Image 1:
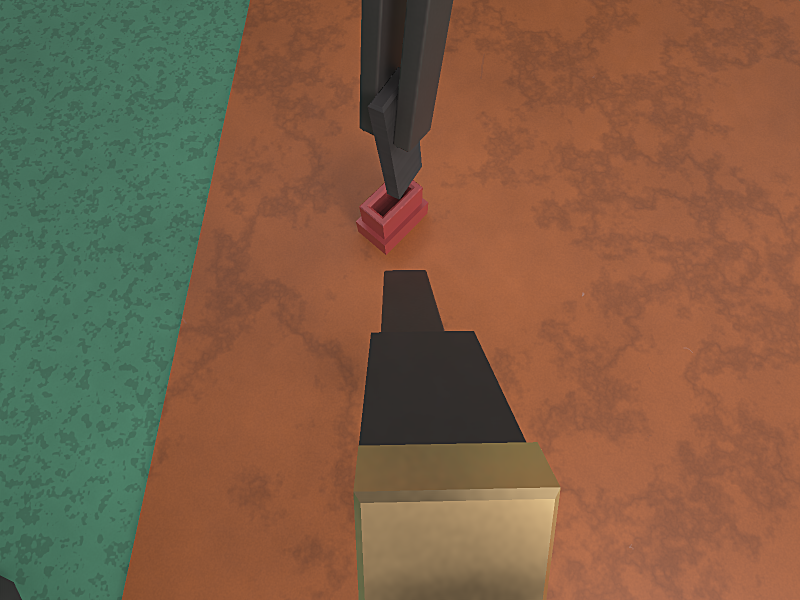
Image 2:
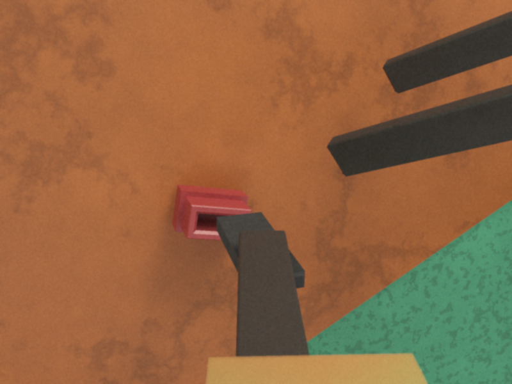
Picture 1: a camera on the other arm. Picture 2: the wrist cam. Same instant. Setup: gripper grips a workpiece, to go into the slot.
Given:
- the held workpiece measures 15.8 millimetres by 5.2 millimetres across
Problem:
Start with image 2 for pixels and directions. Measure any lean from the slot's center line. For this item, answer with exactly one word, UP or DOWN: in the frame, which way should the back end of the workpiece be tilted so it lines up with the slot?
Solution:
UP
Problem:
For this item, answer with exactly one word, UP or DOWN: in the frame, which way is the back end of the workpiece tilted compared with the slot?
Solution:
DOWN
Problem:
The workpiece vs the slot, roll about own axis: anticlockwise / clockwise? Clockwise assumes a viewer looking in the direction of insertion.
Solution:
Anticlockwise
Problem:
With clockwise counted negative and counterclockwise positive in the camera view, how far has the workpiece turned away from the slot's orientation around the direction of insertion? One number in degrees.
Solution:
+11°
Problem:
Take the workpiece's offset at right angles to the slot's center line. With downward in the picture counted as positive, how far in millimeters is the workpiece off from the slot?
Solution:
-8 mm
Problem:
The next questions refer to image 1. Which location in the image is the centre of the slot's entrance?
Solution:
(391, 196)
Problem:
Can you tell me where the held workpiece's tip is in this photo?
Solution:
(404, 181)
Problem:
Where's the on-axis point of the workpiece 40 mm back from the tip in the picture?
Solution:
(391, 95)
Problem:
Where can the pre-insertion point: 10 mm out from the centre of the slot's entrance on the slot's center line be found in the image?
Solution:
(390, 183)
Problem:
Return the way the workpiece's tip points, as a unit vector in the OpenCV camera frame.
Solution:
[0.10, 0.35, 0.93]
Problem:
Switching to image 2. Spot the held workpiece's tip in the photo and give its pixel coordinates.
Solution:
(238, 220)
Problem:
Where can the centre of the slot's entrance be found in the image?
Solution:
(219, 224)
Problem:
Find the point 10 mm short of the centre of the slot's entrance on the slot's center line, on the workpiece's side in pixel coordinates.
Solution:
(225, 232)
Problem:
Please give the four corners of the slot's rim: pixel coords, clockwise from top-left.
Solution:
(198, 214), (242, 217), (239, 233), (196, 231)
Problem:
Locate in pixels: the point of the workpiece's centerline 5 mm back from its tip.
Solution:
(242, 226)
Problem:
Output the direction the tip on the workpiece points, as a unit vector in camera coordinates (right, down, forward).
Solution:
[-0.28, -0.36, 0.89]
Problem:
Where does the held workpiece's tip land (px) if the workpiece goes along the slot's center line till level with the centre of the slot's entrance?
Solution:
(224, 203)
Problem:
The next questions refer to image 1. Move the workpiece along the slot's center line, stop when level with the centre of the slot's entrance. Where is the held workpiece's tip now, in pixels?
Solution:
(405, 209)
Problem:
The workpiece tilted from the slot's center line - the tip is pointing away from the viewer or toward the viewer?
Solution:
Toward
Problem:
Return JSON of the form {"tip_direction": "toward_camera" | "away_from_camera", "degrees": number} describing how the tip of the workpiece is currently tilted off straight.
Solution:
{"tip_direction": "toward_camera", "degrees": 4}
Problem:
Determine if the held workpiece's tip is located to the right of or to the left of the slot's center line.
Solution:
Right
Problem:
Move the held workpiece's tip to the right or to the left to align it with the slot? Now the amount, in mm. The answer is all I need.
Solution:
Left, 6 mm
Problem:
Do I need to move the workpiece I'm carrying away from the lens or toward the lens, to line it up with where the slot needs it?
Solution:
I need to move it away from the lens.
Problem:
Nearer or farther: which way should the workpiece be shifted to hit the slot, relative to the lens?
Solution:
Farther
